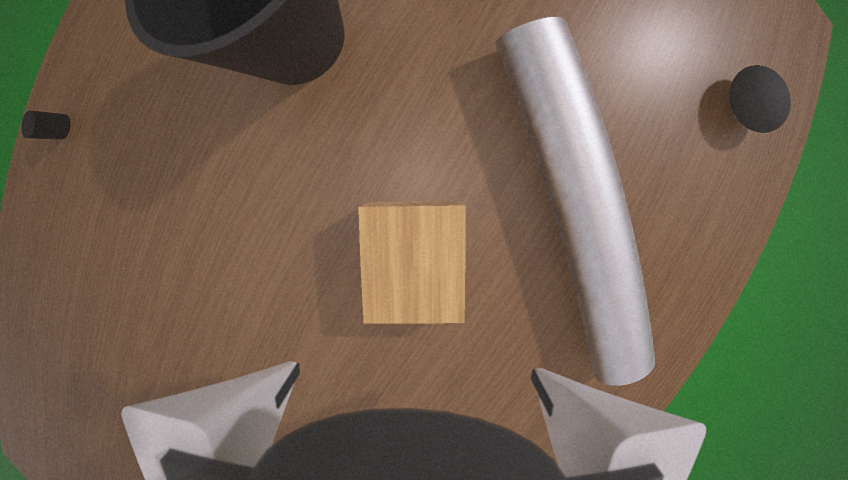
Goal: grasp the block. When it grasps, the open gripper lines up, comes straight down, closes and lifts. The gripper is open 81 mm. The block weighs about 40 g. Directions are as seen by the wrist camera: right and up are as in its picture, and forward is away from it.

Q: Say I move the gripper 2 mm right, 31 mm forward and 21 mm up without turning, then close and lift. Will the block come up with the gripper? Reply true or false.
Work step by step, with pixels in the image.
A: Open fingertips: [323, 297] and [517, 302]
Their height above the table: 37 mm
Way in: clear.
Between the pads: nothing. They close 7 mm short of it.
Answer: false
